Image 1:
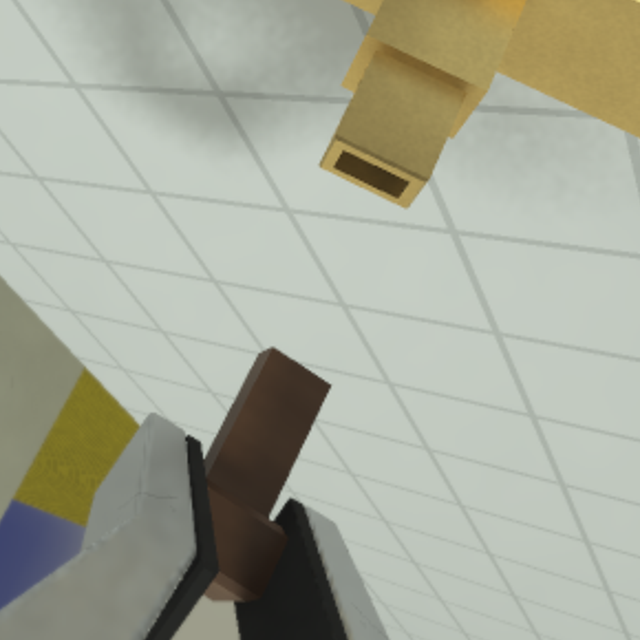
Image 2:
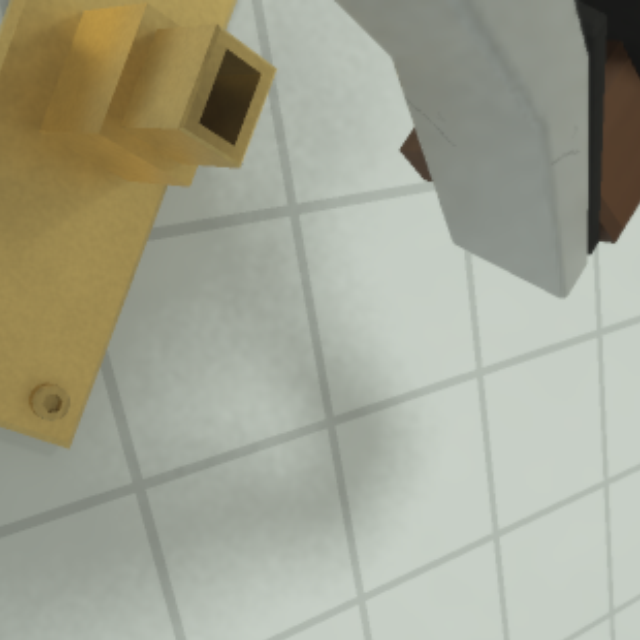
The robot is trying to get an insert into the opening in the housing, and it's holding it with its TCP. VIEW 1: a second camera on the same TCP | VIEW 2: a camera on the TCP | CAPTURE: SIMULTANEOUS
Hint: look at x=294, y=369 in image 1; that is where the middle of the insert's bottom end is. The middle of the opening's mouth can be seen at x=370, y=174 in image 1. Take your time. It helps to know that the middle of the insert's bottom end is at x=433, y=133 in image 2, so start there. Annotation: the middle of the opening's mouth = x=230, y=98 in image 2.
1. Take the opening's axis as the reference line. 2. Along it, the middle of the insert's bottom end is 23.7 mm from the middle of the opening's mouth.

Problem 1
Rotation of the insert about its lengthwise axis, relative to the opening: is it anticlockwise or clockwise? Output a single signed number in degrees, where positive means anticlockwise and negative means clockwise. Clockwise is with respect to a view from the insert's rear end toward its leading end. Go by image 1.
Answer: -13
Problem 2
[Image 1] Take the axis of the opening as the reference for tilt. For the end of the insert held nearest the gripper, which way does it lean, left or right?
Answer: left
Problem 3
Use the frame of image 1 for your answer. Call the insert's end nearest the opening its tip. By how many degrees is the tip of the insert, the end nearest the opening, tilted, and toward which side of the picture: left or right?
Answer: 2° to the right
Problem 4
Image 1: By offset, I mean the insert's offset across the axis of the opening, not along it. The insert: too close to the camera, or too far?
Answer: Too far
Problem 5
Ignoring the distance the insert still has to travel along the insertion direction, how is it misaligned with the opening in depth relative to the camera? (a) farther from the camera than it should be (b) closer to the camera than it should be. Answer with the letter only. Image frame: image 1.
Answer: a
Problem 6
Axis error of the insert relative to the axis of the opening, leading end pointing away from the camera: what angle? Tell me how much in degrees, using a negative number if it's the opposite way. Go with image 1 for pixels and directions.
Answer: 1
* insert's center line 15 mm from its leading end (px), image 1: x=242, y=475
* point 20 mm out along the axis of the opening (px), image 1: x=309, y=307
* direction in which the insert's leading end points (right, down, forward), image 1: [0.47, -0.77, 0.42]
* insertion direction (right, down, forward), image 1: [0.45, -0.79, 0.42]
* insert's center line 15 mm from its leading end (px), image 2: x=527, y=140
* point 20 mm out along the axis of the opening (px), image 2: x=332, y=97
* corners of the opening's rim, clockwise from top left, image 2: x=226, y=48, x=261, y=73, x=234, y=146, x=198, y=123
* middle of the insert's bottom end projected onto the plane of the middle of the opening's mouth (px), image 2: x=308, y=130
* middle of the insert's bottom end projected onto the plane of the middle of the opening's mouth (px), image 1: x=363, y=217
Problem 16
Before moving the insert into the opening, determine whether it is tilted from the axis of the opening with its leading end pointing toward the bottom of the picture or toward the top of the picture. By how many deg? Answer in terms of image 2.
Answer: up, 1°
